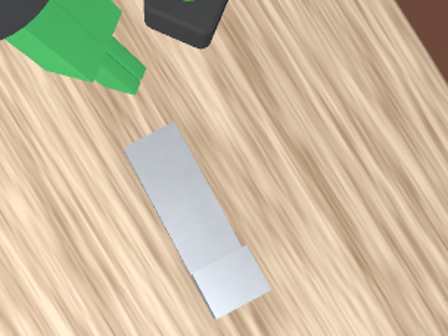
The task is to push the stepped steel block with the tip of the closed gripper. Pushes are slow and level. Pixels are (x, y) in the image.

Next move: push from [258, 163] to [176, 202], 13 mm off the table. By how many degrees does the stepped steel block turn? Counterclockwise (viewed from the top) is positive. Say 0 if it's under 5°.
31
